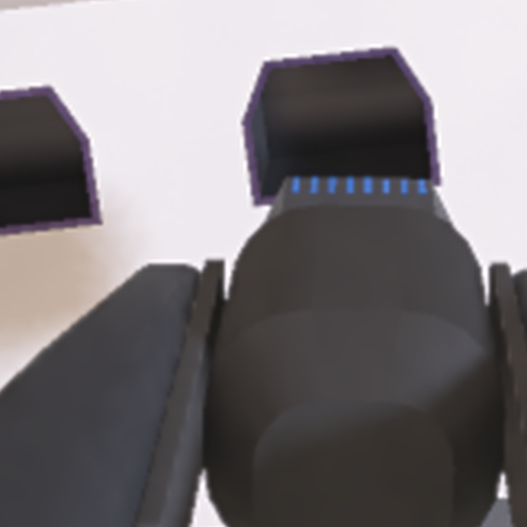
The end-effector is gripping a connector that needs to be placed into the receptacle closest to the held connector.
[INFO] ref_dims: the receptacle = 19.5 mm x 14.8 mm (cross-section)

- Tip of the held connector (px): (357, 251)
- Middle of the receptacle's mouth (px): (338, 125)
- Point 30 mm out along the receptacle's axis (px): (329, 230)
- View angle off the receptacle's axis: 18 degrees
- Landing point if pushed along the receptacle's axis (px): (361, 151)
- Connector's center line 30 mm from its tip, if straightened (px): (351, 416)

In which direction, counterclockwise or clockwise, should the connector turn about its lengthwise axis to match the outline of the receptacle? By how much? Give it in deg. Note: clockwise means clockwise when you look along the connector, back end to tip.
Counterclockwise, 8 degrees

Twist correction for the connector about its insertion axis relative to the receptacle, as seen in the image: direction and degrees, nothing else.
counterclockwise 8°

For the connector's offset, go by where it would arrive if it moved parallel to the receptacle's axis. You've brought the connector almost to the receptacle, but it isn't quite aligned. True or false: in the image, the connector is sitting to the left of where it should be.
False

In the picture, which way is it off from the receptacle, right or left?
right

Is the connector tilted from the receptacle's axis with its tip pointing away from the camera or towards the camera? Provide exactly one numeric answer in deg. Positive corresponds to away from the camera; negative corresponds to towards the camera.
0

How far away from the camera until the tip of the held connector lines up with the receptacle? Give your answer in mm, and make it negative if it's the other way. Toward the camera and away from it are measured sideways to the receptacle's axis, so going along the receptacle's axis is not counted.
-2.9
